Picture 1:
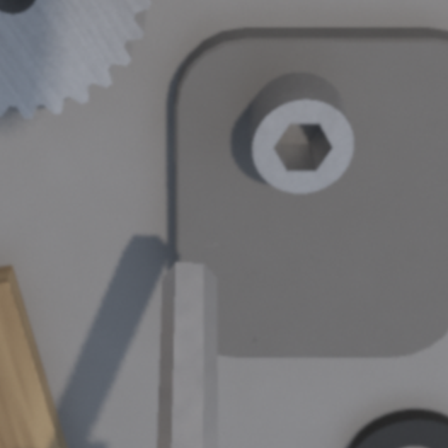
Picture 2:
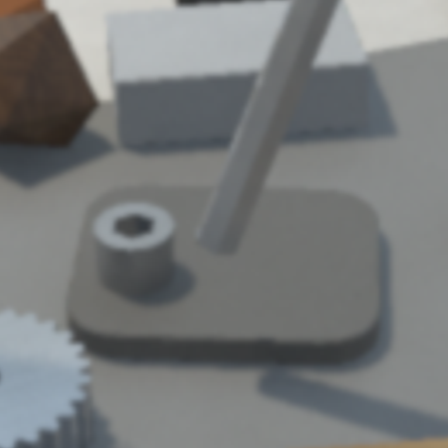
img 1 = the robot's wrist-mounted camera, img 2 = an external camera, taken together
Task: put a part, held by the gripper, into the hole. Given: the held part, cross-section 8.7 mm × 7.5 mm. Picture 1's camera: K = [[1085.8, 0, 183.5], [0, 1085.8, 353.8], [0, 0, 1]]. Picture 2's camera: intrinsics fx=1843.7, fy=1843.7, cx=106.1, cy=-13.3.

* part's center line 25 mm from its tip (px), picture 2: (258, 137)
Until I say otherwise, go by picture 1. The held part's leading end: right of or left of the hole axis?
left
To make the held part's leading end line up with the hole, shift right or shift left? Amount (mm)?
20 mm right
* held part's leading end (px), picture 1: (189, 275)
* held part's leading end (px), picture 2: (216, 243)
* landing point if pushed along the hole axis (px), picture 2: (217, 281)
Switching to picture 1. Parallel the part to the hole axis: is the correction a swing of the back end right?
yes
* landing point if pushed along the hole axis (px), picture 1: (189, 247)
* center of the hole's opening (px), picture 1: (303, 147)
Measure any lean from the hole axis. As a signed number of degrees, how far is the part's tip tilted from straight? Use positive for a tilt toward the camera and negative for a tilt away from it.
+19.1°
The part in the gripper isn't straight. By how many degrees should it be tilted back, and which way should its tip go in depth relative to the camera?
19.1°, tip away from the camera
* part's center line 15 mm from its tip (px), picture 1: (188, 352)
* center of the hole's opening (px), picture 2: (133, 225)
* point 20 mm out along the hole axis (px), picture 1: (315, 208)
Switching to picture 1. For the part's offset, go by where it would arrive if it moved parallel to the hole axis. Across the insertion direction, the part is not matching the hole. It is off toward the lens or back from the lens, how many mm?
Back from the lens, 16 mm.
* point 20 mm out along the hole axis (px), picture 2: (129, 140)
